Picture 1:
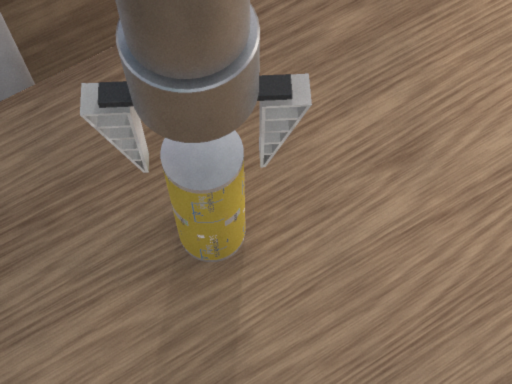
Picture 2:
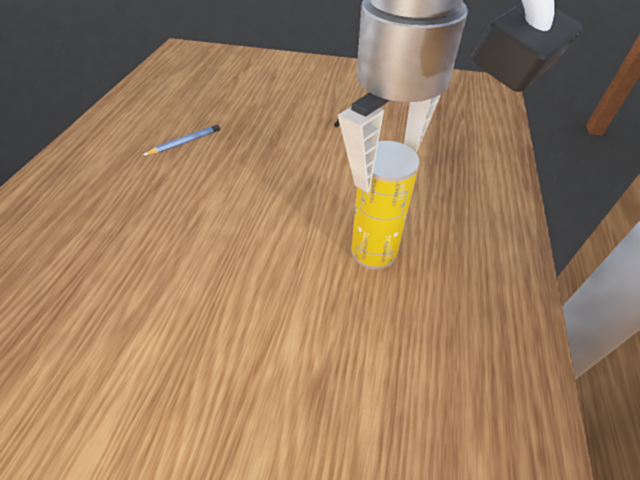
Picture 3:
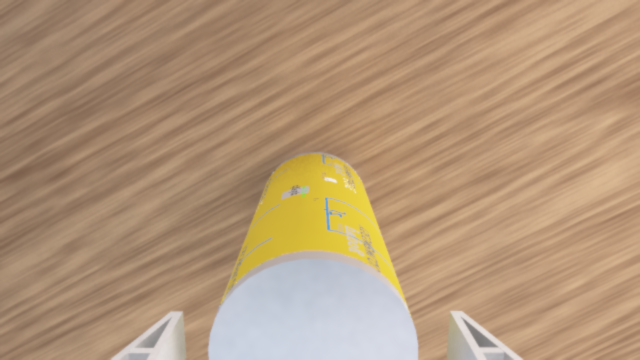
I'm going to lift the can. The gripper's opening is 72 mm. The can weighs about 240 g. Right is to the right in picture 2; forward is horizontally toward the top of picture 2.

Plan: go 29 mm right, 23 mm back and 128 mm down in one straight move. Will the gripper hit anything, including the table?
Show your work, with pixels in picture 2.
Path of the gripper's tip: (387, 167) to (400, 269)
Height above the table: 123 mm to -5 mm
After 73 mm, the body of the gripper hits the can at (410, 173).
Answer: Yes.
